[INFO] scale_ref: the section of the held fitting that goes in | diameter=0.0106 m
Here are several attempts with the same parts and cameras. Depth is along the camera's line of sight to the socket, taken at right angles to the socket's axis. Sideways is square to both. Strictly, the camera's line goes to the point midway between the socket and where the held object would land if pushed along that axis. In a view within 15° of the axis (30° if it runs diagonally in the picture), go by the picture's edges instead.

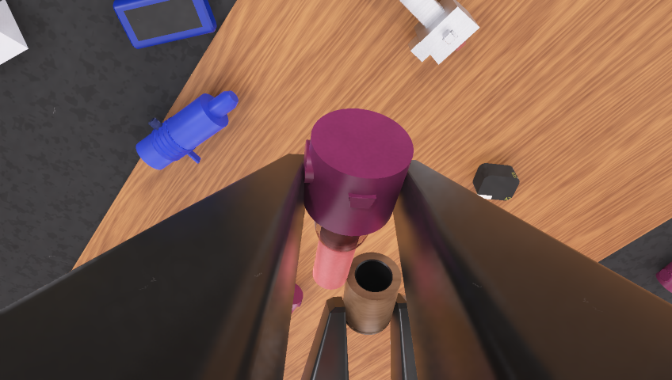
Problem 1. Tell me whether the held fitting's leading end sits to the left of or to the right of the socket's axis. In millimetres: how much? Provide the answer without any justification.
left, 13.3 mm

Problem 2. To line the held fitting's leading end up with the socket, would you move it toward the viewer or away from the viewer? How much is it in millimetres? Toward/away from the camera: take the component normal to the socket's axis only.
away, 2.4 mm

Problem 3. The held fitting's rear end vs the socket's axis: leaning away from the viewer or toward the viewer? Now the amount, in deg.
away, 1°
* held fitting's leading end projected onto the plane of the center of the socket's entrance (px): [329, 276]
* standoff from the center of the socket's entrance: 0.7 mm

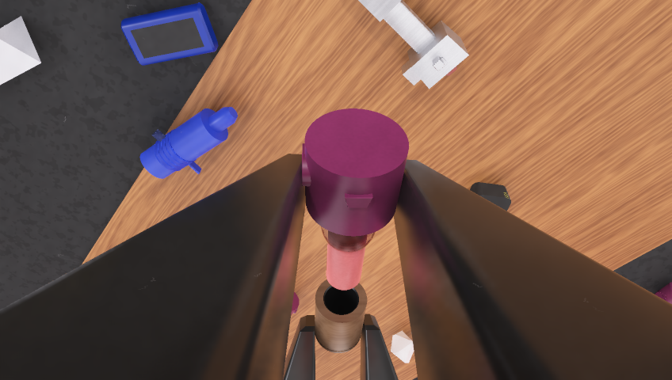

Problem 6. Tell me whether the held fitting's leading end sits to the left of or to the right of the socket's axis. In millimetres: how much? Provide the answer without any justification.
0.0 mm

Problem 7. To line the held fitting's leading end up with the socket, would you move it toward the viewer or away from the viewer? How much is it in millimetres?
0.0 mm

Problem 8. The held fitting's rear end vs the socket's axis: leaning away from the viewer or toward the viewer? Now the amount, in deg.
0°
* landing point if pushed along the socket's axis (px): [341, 298]
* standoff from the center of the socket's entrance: 14.0 mm

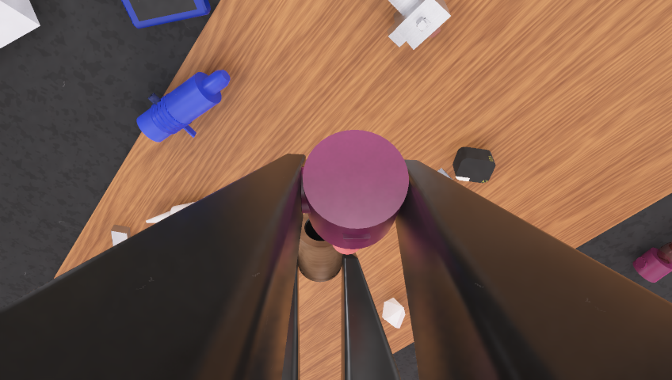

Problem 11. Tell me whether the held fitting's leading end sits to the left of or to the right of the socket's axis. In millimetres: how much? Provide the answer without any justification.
right, 9.1 mm

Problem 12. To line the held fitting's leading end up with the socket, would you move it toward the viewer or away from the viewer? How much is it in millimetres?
away, 9.9 mm

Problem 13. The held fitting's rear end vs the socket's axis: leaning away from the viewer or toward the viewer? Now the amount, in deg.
toward, 21°
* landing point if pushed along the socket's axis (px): [345, 252]
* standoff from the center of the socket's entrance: 8.1 mm

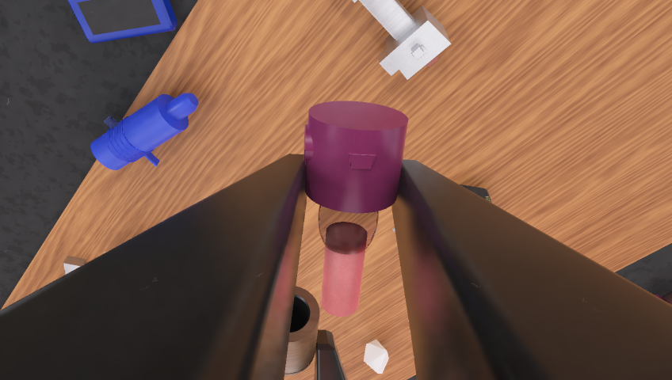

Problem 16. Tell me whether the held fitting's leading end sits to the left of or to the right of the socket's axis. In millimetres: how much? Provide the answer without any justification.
right, 13.7 mm

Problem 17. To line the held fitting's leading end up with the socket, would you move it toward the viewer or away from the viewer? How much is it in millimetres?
toward, 2.9 mm

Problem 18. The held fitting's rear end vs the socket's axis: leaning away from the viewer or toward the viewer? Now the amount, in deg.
away, 21°
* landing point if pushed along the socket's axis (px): [338, 307]
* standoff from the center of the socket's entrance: 2.0 mm

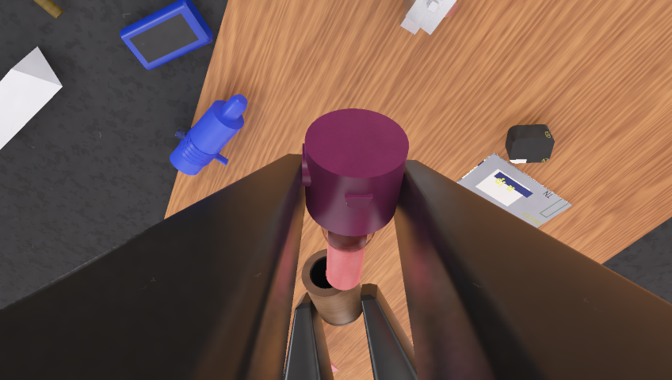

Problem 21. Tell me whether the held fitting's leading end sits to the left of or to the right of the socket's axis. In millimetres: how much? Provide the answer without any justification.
right, 4.1 mm

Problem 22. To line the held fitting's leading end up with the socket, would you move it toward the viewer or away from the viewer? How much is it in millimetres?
away, 5.1 mm
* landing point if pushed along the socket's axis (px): [345, 280]
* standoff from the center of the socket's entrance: 3.0 mm

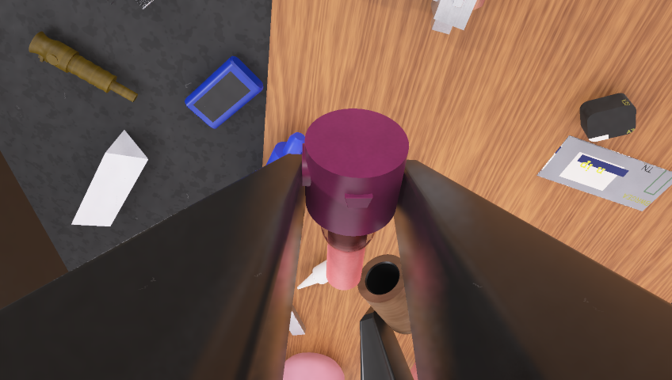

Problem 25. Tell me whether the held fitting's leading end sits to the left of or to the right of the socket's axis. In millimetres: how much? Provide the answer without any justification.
left, 8.6 mm

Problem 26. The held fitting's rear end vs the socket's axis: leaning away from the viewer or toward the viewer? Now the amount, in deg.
toward, 17°
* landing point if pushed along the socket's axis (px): [356, 289]
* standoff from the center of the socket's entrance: 9.0 mm

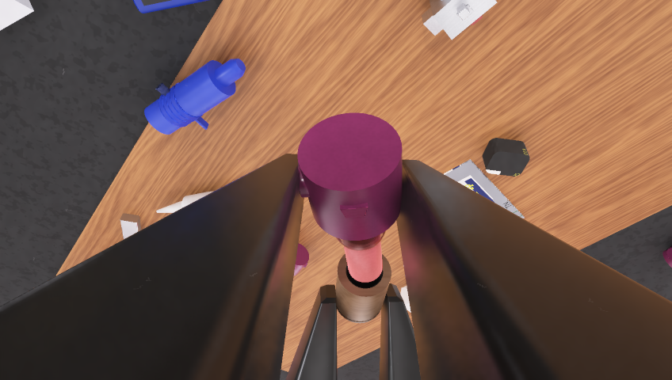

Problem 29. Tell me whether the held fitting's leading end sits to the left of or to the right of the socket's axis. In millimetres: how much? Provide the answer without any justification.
right, 0.1 mm
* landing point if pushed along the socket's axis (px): [364, 271]
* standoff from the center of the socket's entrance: 2.5 mm

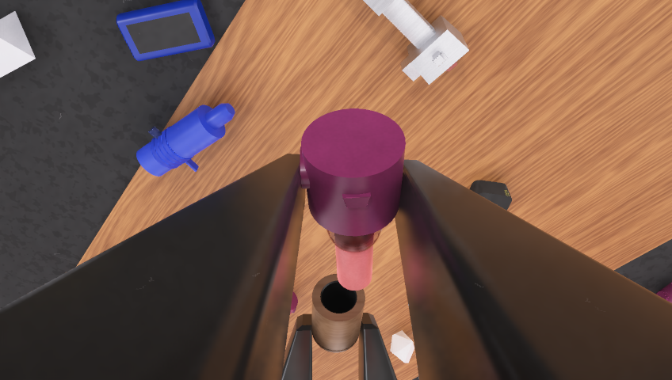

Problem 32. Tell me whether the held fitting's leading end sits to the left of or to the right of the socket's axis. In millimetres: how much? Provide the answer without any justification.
right, 4.2 mm

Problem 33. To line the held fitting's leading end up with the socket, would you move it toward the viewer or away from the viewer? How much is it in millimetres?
toward, 1.7 mm
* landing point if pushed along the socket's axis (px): [352, 293]
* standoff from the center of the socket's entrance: 10.5 mm
